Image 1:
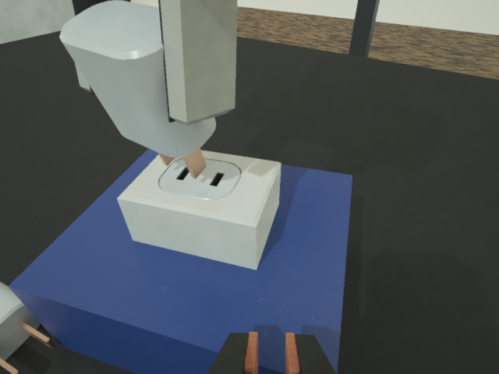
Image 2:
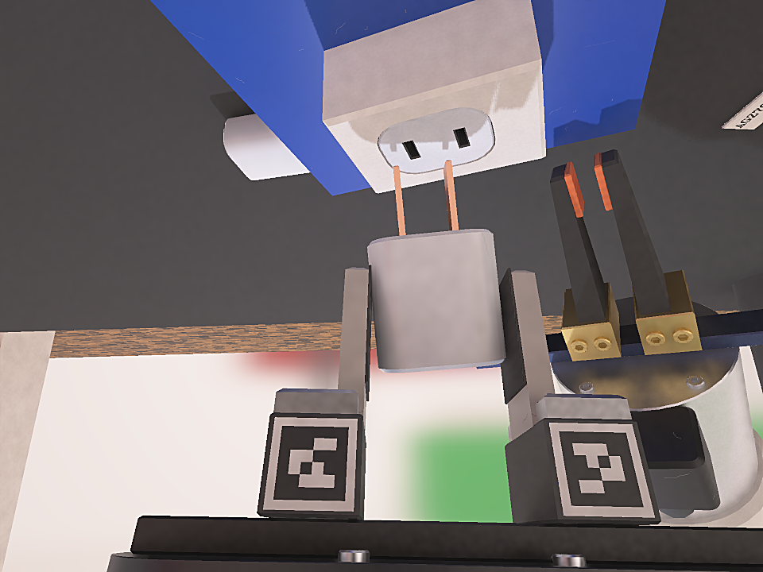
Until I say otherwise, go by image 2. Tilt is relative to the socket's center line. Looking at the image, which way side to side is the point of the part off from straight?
Left
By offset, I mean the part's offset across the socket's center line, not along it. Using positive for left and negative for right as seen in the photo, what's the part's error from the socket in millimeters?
+4.0 mm
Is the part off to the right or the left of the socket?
It's off to the left.
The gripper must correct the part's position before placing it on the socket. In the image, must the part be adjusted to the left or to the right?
To the right
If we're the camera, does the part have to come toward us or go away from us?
toward us
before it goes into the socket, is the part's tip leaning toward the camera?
yes
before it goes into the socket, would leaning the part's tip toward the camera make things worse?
yes
